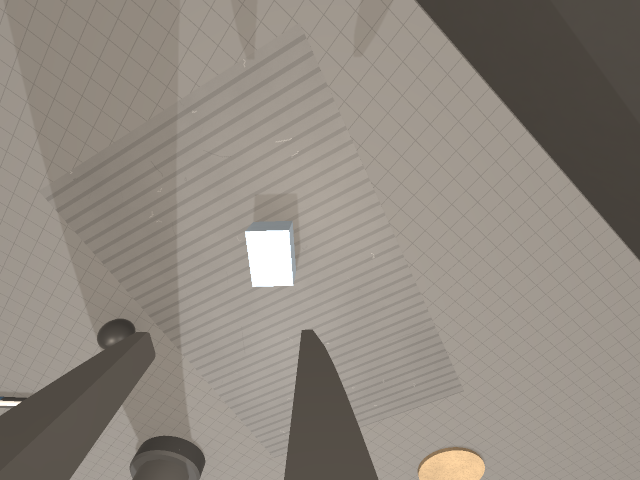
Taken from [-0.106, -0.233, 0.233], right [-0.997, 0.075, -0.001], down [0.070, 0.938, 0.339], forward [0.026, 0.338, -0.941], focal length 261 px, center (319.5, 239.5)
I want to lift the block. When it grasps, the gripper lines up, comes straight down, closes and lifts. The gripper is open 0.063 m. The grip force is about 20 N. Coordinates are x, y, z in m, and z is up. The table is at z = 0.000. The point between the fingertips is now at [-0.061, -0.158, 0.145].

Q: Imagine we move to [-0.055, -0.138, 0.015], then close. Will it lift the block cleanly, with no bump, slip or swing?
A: Yes
